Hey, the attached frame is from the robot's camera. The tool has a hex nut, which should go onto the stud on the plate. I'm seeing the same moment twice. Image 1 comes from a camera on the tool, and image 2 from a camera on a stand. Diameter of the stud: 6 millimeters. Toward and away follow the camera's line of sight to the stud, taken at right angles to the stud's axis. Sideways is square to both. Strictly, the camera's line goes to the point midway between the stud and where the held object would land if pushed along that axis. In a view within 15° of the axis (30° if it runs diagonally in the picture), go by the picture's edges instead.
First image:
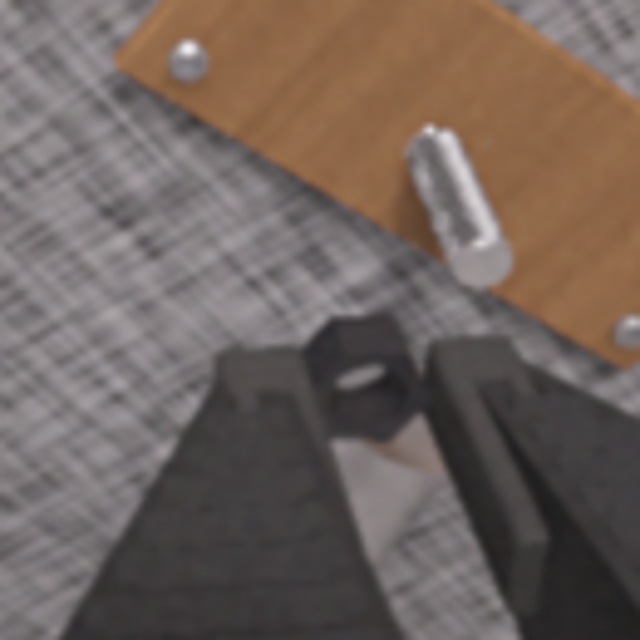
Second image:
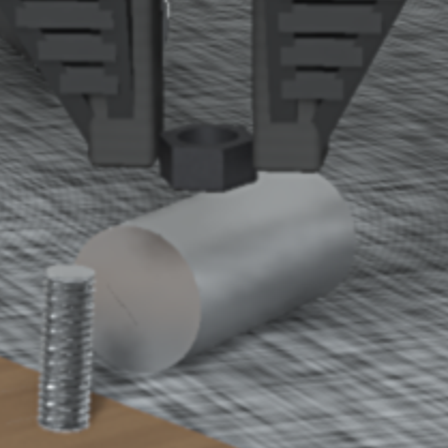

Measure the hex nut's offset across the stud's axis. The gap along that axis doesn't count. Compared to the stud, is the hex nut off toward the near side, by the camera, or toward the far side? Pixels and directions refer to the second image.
Toward the near side, 3.4 mm.
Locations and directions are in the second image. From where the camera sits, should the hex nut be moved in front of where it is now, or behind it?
behind
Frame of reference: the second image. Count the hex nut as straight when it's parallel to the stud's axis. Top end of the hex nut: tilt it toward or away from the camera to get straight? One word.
away
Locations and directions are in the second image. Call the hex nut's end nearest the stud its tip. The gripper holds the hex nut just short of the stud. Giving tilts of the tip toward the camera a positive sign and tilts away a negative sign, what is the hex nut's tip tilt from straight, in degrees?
-3°
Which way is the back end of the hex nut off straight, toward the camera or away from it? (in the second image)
Toward the camera, by 3°.
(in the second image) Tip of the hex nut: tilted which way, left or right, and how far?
4° to the right
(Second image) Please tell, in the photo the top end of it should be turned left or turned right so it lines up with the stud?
right
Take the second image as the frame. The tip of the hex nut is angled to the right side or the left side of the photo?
It is angled to the right side.
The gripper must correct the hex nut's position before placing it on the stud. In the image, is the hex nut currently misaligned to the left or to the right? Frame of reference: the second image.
To the right
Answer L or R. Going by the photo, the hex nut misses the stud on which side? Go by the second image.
R
